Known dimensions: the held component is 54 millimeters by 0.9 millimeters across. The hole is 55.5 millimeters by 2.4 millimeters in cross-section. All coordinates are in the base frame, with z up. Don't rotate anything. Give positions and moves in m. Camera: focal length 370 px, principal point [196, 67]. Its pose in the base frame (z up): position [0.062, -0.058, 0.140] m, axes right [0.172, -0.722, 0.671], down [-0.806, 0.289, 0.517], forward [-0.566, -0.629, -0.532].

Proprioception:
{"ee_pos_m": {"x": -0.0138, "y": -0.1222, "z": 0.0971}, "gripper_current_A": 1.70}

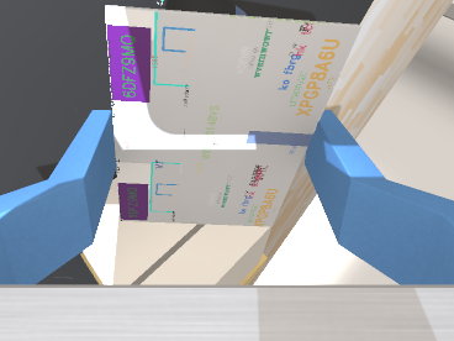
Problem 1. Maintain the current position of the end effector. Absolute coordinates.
{"x": -0.0138, "y": -0.1222, "z": 0.0971}
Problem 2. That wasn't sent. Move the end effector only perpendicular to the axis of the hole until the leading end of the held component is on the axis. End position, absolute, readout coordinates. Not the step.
{"x": -0.0138, "y": -0.1220, "z": 0.0911}
